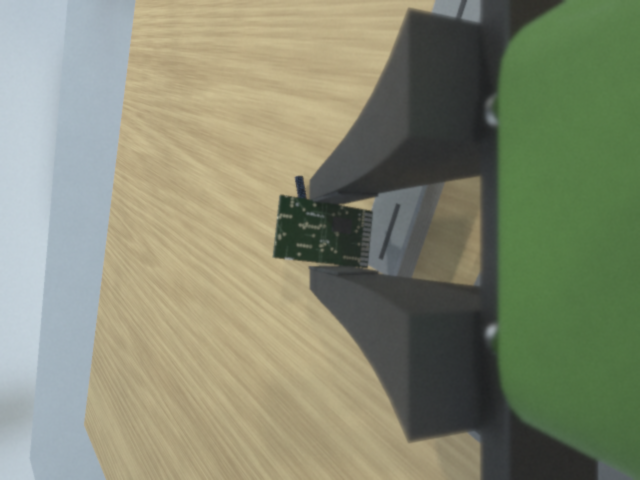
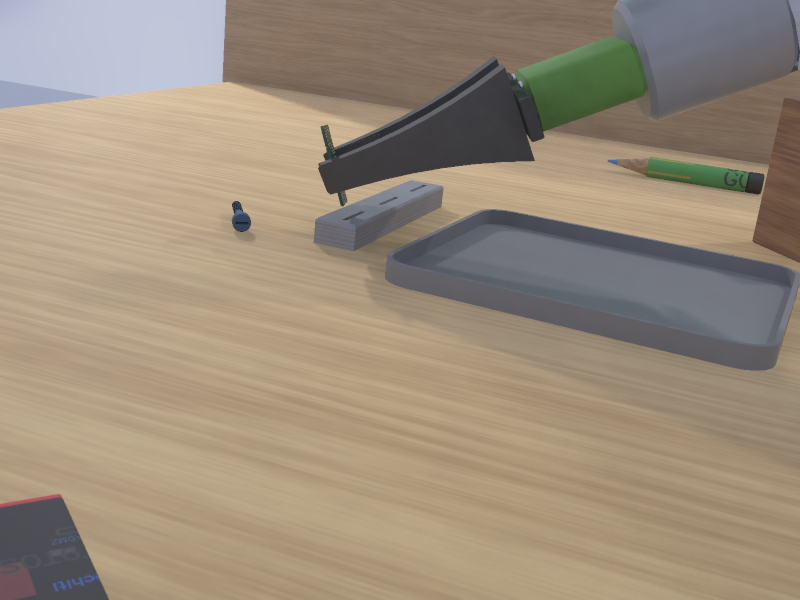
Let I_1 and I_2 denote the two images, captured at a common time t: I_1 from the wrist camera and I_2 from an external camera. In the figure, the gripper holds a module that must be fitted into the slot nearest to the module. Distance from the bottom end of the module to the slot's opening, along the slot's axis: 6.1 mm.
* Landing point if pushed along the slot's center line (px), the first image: (378, 239)
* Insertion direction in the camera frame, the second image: [-0.10, 0.94, 0.32]
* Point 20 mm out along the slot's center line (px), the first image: (357, 231)
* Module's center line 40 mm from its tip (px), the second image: (324, 125)
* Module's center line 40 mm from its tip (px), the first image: (276, 226)
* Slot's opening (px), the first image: (389, 232)
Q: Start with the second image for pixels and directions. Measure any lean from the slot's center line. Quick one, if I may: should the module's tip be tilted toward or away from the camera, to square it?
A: Away
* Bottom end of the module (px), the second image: (344, 204)
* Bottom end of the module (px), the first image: (369, 239)
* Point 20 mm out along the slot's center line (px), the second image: (357, 176)
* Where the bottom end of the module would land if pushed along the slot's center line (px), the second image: (343, 215)
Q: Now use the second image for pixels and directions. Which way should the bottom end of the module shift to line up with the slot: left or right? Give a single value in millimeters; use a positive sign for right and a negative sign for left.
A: 5
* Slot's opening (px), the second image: (354, 215)
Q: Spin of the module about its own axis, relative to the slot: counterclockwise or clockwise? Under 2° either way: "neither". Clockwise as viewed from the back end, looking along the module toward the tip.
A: Counterclockwise
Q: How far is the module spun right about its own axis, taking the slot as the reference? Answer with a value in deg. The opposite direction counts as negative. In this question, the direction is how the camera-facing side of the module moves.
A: 21
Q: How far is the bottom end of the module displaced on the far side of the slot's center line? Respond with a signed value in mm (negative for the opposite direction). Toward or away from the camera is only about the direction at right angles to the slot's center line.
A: -3
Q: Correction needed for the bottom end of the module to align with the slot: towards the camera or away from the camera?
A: Away
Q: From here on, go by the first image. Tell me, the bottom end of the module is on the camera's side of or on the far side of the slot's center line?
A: Far side
